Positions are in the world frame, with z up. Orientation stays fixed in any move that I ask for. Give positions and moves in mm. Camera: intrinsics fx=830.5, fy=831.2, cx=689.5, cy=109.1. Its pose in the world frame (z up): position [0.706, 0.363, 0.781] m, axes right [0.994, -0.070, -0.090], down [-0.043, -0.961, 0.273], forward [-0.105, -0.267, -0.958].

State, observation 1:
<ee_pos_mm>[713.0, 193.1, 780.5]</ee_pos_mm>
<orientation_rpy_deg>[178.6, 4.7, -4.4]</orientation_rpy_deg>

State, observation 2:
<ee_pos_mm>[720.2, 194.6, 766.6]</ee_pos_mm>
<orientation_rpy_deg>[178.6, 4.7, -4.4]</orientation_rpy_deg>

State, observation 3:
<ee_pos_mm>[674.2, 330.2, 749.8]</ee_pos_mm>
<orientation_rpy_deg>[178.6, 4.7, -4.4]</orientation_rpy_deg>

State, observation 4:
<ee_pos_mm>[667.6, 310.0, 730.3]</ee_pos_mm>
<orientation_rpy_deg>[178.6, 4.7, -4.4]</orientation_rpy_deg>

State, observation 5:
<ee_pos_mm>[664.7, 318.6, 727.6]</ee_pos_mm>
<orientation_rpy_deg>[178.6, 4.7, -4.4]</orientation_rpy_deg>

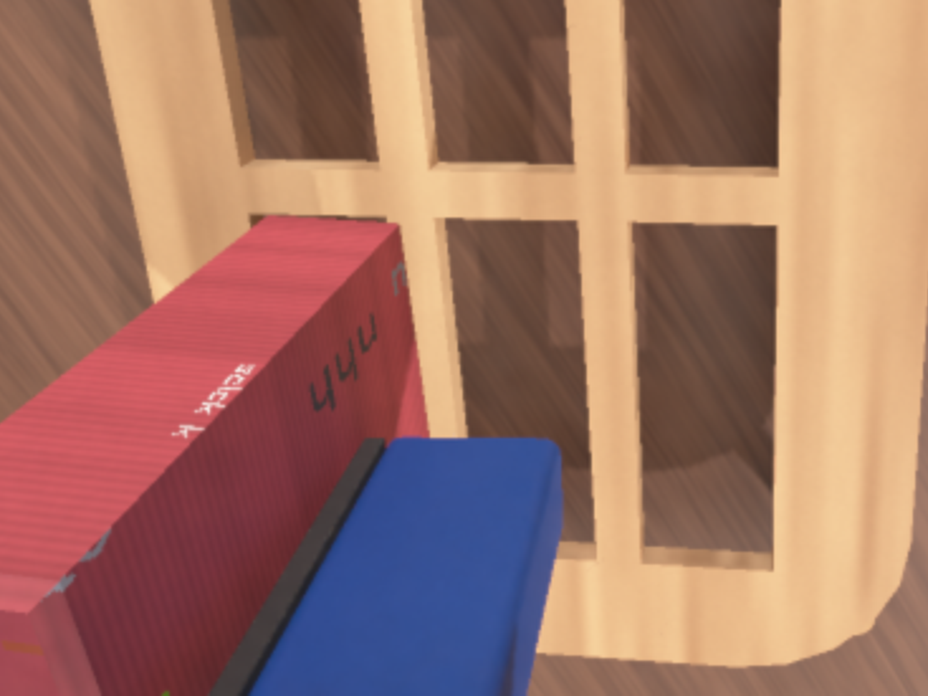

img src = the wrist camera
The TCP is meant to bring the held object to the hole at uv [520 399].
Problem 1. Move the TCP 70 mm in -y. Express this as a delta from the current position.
[0.0, -70.0, 0.0]

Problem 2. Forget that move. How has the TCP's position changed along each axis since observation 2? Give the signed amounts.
[-55.5, 124.0, -39.0]

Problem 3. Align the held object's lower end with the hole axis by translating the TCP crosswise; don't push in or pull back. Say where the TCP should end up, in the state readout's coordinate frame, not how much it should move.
[674.8, 310.5, 727.6]
